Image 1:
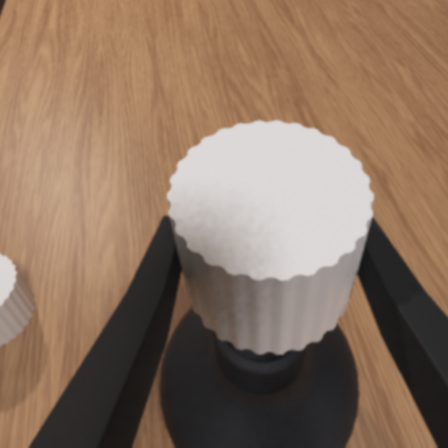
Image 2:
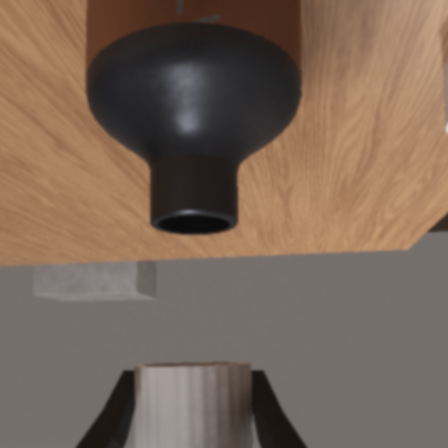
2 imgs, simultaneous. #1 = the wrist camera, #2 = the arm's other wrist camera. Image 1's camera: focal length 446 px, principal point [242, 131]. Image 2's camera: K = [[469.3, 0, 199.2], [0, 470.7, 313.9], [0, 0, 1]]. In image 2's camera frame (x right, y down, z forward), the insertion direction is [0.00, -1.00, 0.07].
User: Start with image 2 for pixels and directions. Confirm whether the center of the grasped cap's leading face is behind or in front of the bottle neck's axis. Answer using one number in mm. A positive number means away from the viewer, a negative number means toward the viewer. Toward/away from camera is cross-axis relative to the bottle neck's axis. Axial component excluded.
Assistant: -9.6
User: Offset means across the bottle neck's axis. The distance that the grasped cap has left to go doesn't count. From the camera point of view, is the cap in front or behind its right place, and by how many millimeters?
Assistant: In front, 9.6 mm
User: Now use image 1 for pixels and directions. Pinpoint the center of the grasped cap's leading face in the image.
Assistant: [268, 268]
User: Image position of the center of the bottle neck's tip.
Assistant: [261, 320]
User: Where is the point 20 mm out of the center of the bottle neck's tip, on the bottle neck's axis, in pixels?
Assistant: [262, 287]
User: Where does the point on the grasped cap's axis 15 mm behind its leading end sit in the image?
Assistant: [268, 227]
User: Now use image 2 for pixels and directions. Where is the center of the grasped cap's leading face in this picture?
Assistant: [192, 364]
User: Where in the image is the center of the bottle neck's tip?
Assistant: [193, 225]
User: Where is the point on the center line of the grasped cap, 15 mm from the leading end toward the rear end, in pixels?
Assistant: [193, 413]
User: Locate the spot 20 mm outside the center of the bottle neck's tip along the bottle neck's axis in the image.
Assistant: [193, 284]
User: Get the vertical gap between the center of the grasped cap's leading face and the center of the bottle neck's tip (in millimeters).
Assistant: 46.0
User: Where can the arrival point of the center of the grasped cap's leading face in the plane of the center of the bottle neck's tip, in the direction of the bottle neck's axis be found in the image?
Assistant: [192, 217]
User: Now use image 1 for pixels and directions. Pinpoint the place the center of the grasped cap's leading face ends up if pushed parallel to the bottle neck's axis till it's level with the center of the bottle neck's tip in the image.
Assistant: [263, 353]
